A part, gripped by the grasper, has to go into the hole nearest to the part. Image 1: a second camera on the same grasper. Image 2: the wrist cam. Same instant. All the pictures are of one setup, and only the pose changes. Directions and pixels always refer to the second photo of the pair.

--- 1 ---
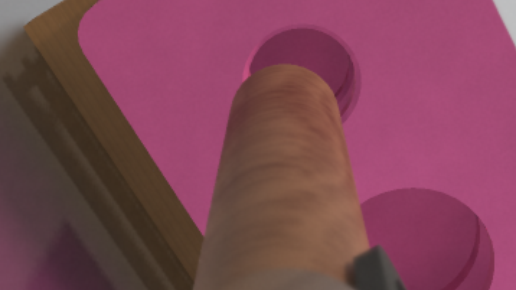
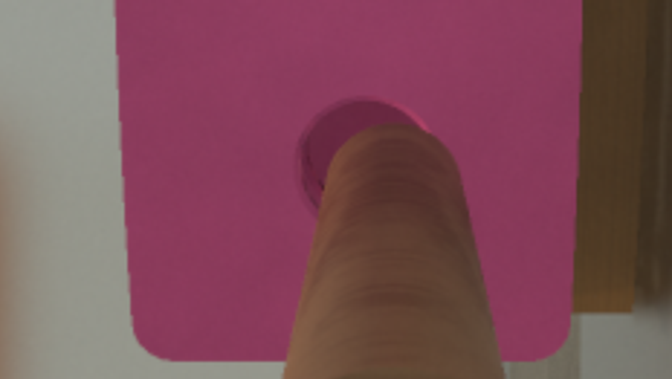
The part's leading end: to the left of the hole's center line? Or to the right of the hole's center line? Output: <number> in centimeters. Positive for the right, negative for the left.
0.59
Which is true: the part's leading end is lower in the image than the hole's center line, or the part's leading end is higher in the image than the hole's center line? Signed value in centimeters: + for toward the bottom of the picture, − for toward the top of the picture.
-0.03
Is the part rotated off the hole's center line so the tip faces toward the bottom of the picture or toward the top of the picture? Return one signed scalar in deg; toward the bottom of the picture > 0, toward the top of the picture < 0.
-1.5

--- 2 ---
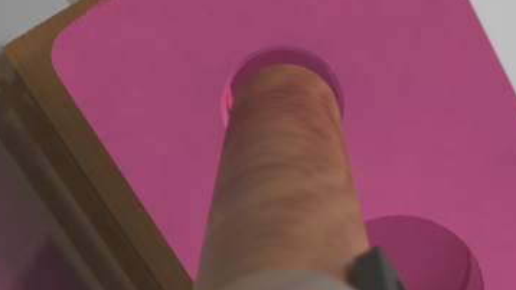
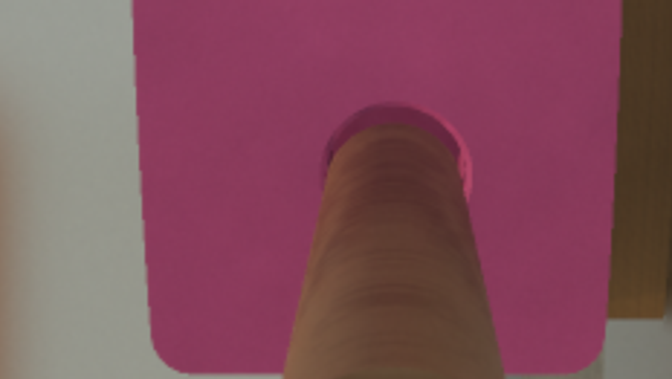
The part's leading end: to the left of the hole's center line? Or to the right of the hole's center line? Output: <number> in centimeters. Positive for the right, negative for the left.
-0.04
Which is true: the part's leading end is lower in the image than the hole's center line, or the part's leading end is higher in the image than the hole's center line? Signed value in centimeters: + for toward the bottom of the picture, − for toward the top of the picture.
-0.02
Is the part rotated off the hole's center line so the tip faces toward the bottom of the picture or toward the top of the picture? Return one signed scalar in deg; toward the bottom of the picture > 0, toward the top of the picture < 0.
0.0

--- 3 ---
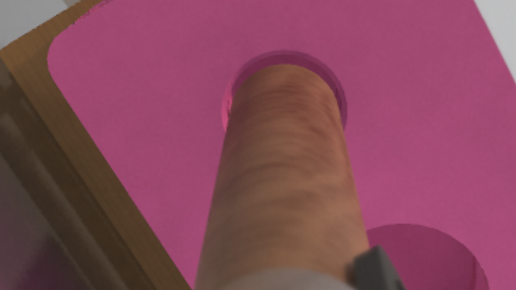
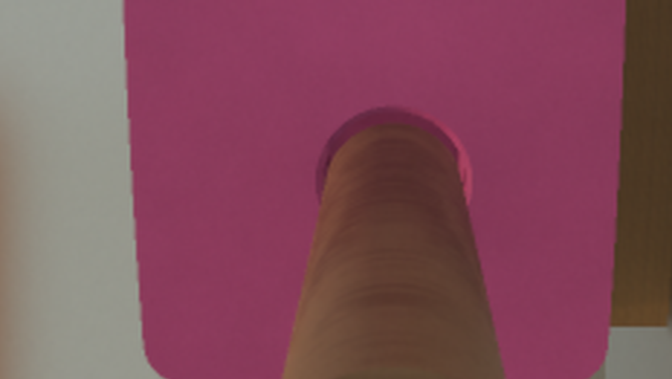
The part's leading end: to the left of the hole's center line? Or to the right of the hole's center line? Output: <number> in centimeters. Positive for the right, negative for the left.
0.00
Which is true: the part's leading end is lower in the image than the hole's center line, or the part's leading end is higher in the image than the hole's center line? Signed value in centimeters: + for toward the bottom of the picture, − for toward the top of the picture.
0.00
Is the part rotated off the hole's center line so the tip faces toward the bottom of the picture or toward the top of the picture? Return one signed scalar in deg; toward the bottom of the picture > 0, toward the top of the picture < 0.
0.0
